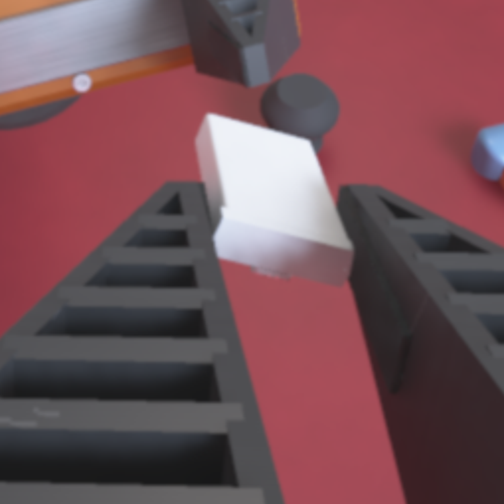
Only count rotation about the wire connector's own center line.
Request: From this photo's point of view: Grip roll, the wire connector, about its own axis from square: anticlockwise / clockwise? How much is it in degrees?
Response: clockwise, 16 degrees

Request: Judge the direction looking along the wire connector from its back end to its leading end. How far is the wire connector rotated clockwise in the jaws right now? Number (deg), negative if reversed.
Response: 16

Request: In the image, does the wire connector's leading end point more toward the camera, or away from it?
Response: away
